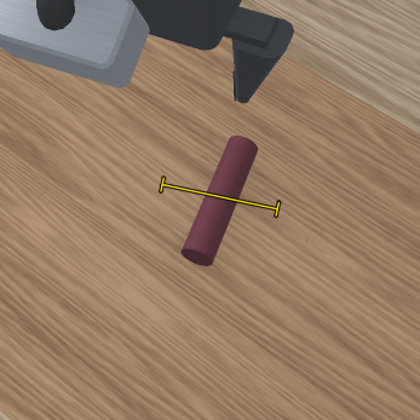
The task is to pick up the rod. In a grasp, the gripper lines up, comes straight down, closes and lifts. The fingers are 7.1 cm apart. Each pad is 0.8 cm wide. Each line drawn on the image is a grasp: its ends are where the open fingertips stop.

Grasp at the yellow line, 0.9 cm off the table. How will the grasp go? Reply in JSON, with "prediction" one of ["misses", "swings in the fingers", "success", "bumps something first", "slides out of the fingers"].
{"prediction": "success"}
